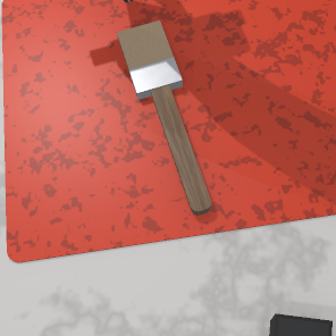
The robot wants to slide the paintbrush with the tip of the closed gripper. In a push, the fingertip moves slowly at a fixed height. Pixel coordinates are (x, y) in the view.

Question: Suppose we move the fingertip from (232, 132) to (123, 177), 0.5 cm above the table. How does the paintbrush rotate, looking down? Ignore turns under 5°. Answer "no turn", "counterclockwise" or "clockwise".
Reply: clockwise
